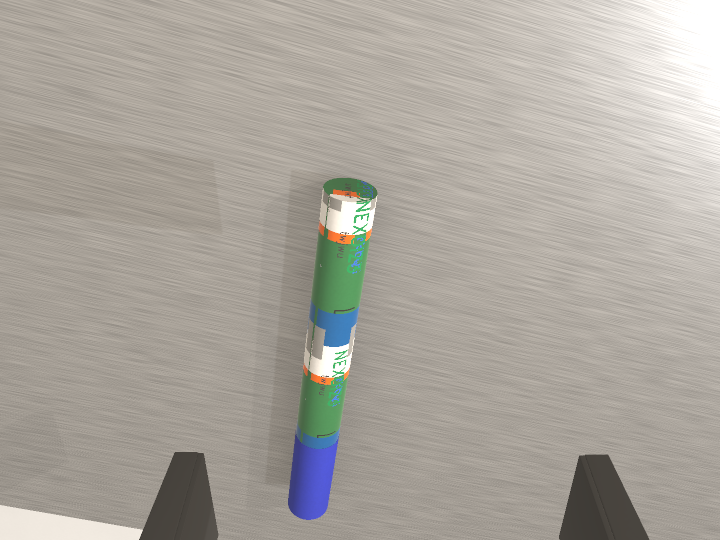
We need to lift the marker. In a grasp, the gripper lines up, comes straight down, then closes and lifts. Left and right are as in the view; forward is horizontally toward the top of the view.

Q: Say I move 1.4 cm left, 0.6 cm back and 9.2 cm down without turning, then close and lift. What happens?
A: It's held firmly, and lifts cleanly.

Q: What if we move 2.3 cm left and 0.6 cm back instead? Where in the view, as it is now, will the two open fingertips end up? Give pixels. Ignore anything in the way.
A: [99, 515] and [445, 518]
